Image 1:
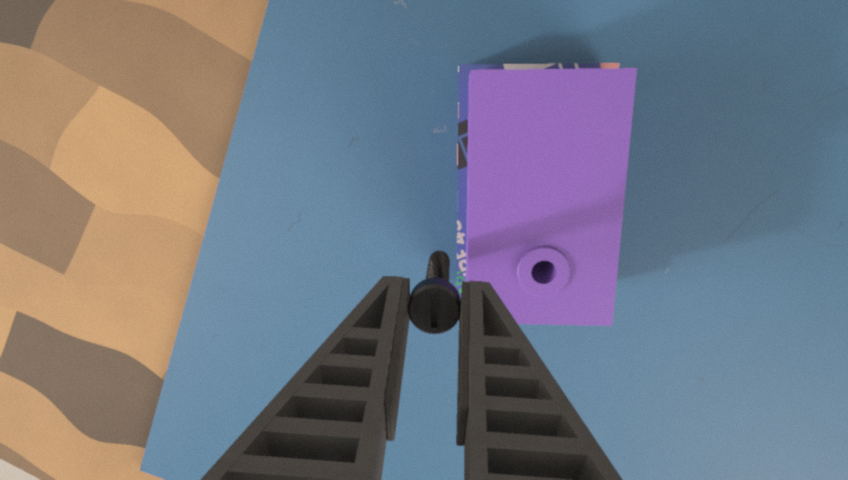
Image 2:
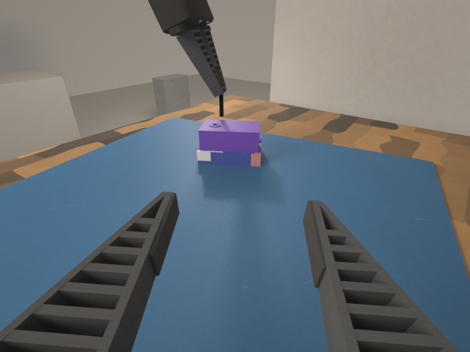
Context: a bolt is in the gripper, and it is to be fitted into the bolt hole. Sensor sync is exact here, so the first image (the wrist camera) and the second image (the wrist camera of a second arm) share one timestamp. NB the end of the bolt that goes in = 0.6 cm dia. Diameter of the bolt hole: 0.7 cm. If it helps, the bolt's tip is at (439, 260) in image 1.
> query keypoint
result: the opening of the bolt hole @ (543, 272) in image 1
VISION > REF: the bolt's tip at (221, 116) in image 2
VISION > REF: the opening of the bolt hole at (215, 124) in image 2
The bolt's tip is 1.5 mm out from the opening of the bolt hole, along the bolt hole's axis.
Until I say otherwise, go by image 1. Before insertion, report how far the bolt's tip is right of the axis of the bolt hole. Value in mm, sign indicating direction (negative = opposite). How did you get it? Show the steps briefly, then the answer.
Leading end at (439, 260), bolt hole at (543, 272)
Gap along the axis ≈ 1.5 mm
Pushed straight in, it lands at (439, 258)
Its miss has a component of 98.7 px left
Scale that way ≈ 3.57 px/mm
Offset = 98.7 / 3.57 = 27.6 mm
=> -27.6
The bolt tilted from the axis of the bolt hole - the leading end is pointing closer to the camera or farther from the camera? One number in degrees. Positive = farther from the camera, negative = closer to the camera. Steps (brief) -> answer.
Leading end at (439, 260)
30 mm back along its center line: (435, 299)
If it were straight, that would be at (435, 299)
The difference has a component of 0.0 px farther from the camera
At about 4.23 px/mm, that's 0.0 / 4.23 = 0.0 mm
Its tail end leans asin(0.0 / 30) = 0° that way
=> 0
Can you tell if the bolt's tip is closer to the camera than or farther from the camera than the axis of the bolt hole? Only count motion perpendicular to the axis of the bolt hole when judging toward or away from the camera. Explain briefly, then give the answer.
Image 1: leading end at (439, 260), bolt hole at (543, 272)
Image 2: leading end at (221, 116), bolt hole at (215, 124)
Let g be the gap along the axis, d the offset away from image 1's camera, and s the offset to the right in image 1
s ≈ -27.6 mm
In image 1 it looks -15.7 mm out along the axis: 0.35 g + 0.9 d + 0.25 s = -15.7
In image 2 it looks 10.3 mm out along the axis: 0.95 g - 0.02 d - 0.32 s = 10.3
Solving: g = 1.3 mm, d = -10.3 mm
=> Closer
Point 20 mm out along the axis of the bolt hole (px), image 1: (557, 298)
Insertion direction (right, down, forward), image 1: [0.06, -0.26, 0.96]
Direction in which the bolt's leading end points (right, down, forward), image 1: [0.06, -0.26, 0.96]
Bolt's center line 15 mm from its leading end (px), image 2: (221, 104)
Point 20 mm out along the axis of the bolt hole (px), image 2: (214, 108)
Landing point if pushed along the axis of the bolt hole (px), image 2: (221, 117)
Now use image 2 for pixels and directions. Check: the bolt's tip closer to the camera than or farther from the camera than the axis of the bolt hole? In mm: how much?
28.3 mm farther
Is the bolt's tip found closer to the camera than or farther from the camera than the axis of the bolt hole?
Farther
